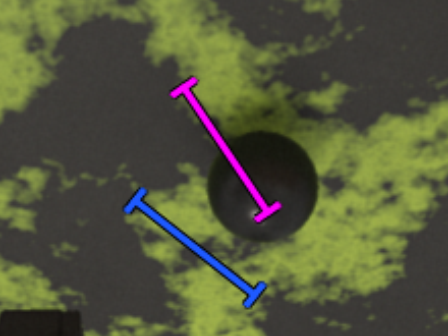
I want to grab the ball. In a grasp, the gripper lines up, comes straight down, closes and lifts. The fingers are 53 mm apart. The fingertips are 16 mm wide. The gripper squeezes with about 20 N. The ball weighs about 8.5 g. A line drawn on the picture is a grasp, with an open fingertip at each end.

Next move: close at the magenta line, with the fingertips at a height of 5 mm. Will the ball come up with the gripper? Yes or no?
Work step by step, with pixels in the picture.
Open fingertips: (183, 87) and (267, 212)
Way in: clear.
The fingers overlap it by 25 mm from their tips.
Width at the pads: 29 mm
Once gripped, the pads press on it head-on.
Weight: about 8.5 g
Center of mass: (262, 186), 7 mm horizontally from the middle of where it's gripped
The pads can hold that.
Answer: Yes
